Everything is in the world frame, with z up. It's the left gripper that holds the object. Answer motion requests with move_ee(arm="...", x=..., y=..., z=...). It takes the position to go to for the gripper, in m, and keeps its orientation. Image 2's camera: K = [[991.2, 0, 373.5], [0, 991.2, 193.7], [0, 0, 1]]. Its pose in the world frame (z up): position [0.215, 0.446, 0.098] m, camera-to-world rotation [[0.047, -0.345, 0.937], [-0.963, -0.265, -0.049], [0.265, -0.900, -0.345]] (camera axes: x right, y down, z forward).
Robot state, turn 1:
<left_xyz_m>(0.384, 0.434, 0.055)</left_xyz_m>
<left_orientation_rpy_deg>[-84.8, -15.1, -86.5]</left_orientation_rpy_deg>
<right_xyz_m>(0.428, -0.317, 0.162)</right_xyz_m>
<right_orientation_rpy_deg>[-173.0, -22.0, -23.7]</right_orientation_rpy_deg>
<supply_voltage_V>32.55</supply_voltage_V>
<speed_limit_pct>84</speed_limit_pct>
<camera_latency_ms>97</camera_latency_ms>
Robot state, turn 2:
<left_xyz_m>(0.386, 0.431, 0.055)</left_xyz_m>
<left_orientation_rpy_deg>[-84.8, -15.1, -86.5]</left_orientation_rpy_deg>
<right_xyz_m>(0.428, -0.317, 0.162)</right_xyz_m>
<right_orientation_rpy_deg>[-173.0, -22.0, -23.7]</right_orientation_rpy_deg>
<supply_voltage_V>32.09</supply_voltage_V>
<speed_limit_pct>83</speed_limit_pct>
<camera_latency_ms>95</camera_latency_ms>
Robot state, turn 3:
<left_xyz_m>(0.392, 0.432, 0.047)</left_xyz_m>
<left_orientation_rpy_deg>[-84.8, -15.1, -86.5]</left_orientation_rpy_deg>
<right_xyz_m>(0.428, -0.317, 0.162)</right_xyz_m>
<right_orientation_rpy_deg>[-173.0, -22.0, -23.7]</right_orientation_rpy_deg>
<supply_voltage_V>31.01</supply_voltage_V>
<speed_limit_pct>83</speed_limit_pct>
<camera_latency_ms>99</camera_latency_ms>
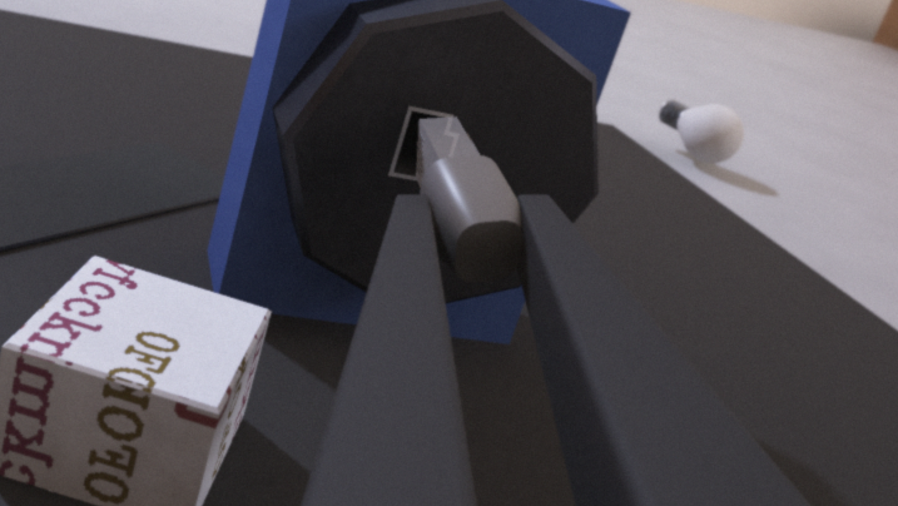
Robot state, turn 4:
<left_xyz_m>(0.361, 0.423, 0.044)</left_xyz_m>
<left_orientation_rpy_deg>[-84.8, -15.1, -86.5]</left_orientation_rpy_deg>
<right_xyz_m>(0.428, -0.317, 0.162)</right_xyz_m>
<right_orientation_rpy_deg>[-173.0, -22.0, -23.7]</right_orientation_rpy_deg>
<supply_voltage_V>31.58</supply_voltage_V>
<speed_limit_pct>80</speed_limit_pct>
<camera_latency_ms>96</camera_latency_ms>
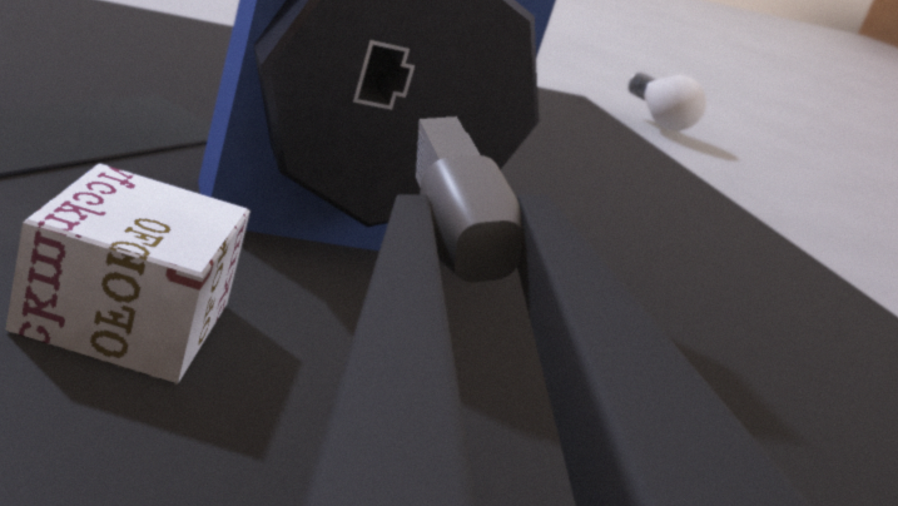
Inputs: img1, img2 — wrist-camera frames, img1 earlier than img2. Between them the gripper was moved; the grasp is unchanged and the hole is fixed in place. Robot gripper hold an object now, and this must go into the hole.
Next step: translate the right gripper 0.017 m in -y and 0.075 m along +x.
move_ee(arm="right", x=0.503, y=-0.334, z=0.162)

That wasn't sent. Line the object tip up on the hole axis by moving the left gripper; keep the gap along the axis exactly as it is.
move_ee(arm="left", x=0.361, y=0.423, z=0.044)
